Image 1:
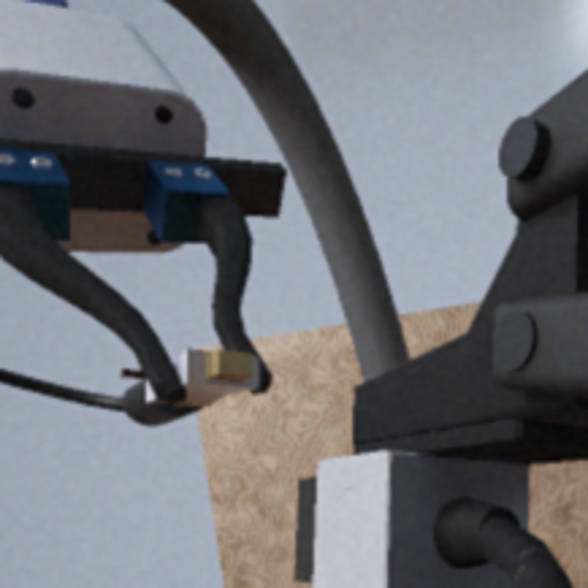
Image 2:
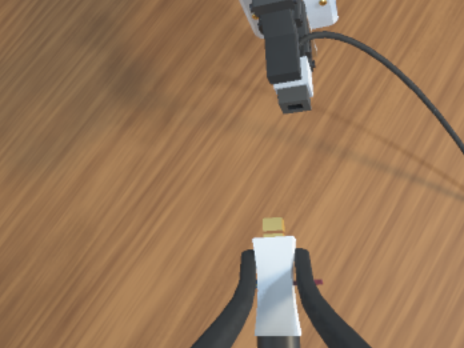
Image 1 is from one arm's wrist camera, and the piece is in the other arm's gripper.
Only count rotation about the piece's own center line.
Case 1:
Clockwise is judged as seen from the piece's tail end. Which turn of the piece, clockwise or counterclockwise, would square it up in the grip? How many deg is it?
11 deg clockwise
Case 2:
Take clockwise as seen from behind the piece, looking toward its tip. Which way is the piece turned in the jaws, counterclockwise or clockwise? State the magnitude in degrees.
11 deg counterclockwise
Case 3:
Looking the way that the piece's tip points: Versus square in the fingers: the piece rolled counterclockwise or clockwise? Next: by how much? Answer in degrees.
11 deg counterclockwise
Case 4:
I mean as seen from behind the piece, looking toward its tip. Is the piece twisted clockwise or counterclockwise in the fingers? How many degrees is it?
11 deg counterclockwise
